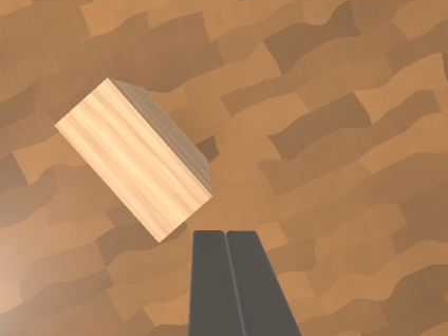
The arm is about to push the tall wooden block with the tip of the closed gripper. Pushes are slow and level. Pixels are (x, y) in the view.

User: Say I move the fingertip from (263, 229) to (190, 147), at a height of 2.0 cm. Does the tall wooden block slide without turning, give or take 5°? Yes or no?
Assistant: No
